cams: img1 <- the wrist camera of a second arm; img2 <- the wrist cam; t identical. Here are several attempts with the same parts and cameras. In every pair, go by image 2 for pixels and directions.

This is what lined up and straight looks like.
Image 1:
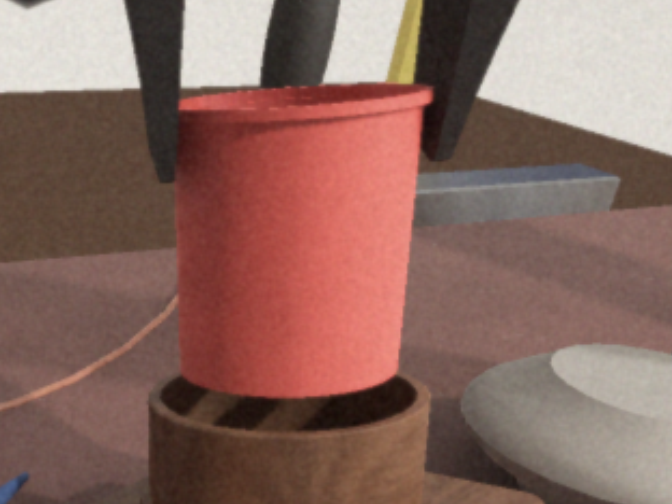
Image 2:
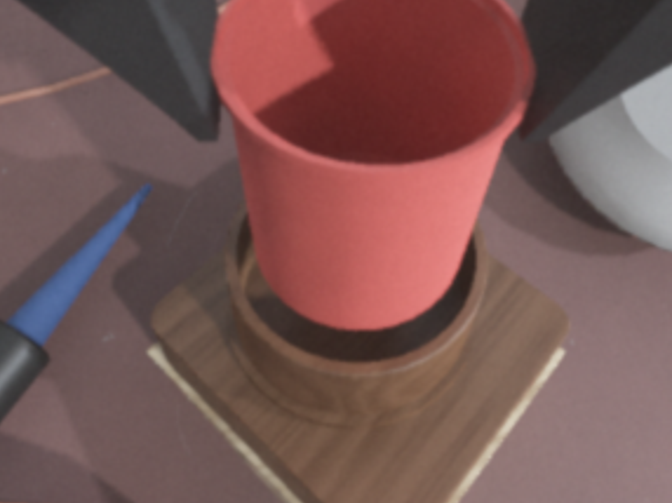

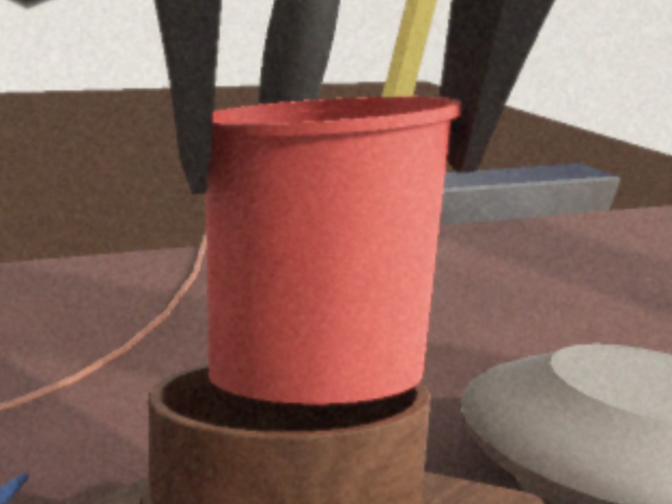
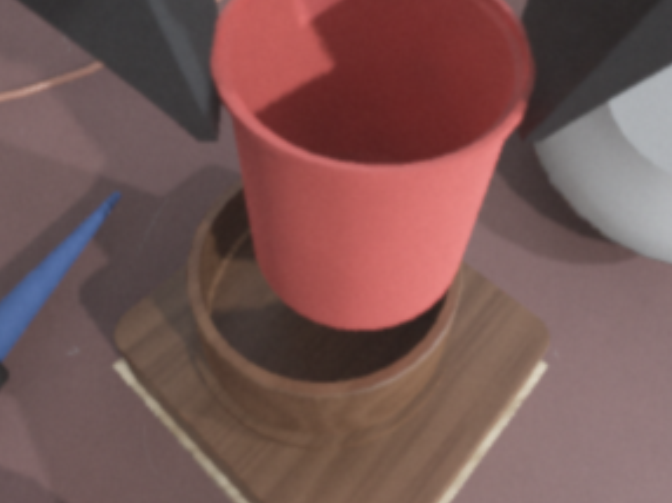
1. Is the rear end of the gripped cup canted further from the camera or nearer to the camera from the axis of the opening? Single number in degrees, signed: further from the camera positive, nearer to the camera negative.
0

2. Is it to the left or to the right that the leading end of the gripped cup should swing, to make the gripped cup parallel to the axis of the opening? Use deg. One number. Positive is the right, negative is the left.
0

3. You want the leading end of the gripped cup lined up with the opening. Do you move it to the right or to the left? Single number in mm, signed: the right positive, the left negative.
-6.3
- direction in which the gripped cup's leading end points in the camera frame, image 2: [-0.06, 0.65, 0.76]
